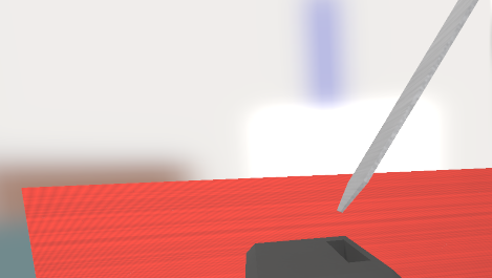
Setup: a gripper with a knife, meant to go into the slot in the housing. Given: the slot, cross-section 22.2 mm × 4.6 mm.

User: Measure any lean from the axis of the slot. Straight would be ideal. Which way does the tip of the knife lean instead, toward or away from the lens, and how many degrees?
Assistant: Toward the lens, 9.9°
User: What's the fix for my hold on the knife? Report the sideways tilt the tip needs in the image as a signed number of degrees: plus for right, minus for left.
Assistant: 33.6°
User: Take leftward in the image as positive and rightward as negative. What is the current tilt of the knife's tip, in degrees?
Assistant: 33.6°
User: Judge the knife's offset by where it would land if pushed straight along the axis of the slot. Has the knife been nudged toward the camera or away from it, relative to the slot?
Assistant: Away from it
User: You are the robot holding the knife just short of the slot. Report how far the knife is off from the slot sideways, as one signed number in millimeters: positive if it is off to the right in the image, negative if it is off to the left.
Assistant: -1.1 mm
